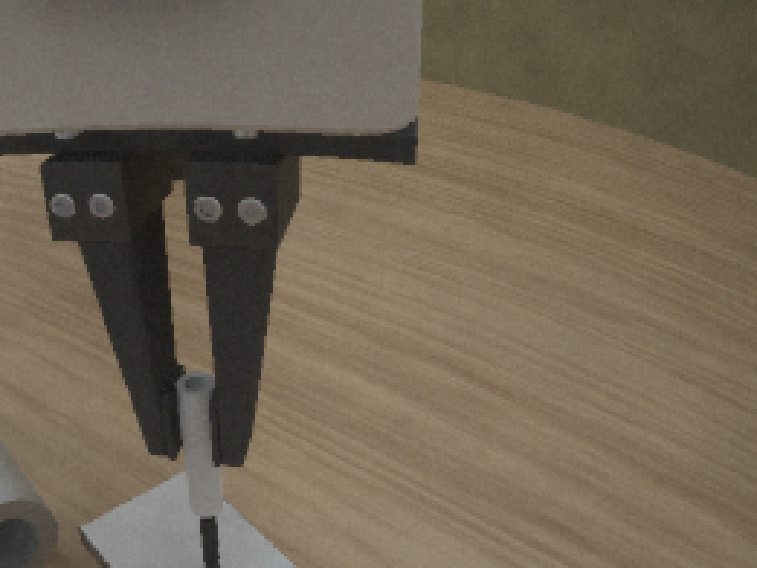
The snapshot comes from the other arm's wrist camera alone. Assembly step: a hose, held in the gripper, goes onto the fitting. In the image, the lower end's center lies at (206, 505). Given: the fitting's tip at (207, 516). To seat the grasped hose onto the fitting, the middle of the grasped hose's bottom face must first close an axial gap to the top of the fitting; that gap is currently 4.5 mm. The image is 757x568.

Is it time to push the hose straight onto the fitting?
Yes. It's lined up and straight, so push it straight on.
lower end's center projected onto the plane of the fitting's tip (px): (207, 515)
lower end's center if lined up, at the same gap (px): (206, 505)
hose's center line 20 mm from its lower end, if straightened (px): (202, 453)
